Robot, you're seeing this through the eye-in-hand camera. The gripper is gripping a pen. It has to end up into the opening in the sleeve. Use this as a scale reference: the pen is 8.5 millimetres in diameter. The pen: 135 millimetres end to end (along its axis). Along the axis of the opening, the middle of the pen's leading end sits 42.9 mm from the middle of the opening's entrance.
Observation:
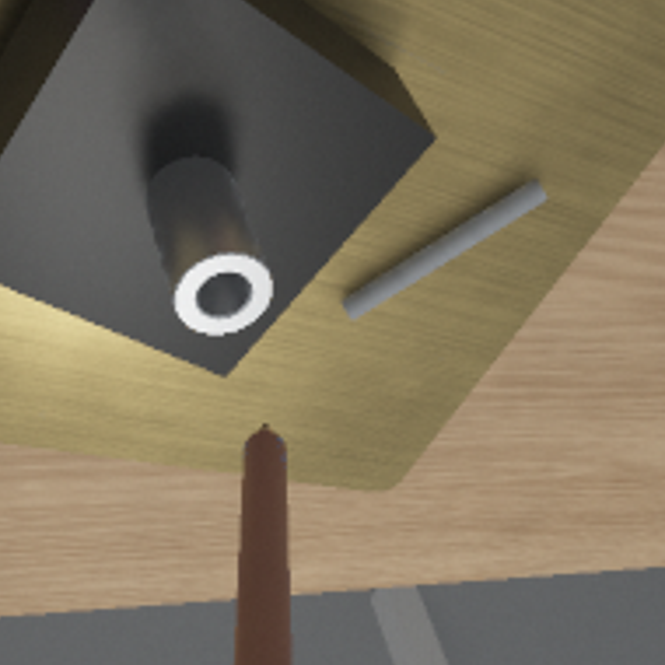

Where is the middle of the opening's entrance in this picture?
x=224, y=296
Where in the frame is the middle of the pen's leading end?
x=265, y=425
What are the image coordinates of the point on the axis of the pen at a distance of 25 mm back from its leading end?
x=264, y=485
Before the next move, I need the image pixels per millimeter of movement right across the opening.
4.3
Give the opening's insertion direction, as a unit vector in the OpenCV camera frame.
[-0.23, -0.78, 0.59]
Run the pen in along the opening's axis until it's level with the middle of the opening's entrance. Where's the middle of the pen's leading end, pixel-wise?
x=221, y=293
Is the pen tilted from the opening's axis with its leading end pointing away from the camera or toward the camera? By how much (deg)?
23° away
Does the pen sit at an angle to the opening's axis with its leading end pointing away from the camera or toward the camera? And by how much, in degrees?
23° away
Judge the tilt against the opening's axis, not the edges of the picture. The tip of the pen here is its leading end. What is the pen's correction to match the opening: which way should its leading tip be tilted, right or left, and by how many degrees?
Left, 9 degrees
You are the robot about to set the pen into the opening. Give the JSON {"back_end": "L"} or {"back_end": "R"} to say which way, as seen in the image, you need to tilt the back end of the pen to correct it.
{"back_end": "R"}
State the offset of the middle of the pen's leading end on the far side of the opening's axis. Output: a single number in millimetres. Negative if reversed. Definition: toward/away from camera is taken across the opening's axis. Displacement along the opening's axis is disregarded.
-1.1
